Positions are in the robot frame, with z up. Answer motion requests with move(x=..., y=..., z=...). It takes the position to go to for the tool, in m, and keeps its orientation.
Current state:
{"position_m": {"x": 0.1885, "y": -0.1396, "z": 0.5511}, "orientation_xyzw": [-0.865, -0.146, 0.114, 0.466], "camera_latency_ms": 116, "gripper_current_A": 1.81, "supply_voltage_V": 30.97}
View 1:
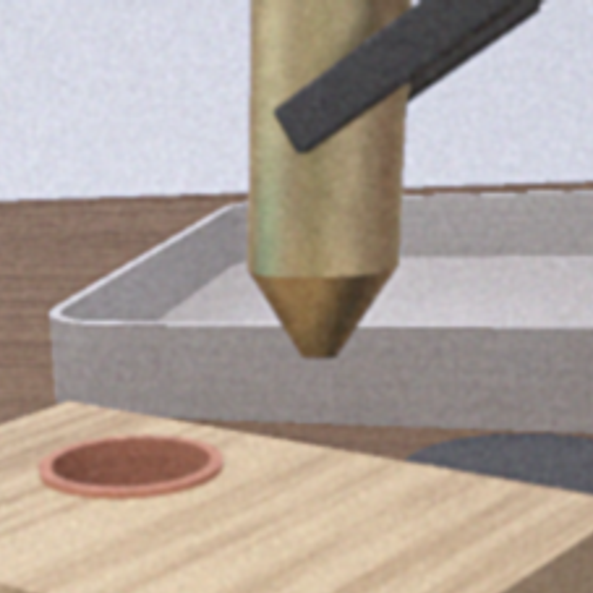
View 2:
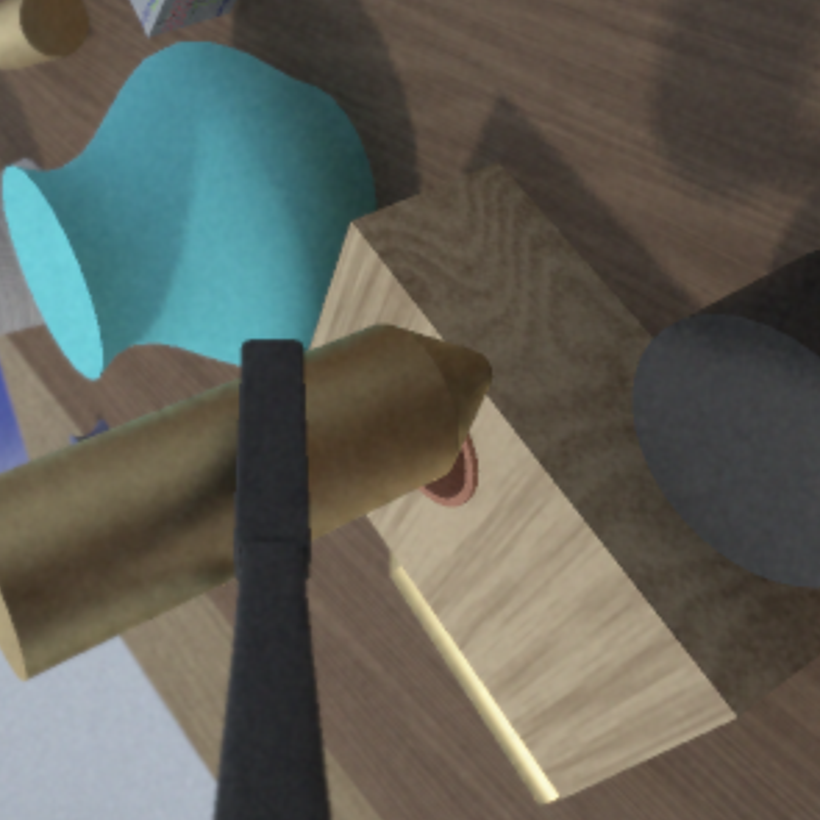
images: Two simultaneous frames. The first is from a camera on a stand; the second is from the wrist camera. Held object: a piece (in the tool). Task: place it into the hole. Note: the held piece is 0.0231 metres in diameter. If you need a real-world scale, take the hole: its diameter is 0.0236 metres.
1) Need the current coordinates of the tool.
{"x": 0.1885, "y": -0.1396, "z": 0.5511}

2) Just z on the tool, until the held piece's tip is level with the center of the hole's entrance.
move(x=0.1885, y=-0.1396, z=0.5434)

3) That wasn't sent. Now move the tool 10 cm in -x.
move(x=0.0885, y=-0.1396, z=0.5511)

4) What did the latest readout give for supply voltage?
30.97 V
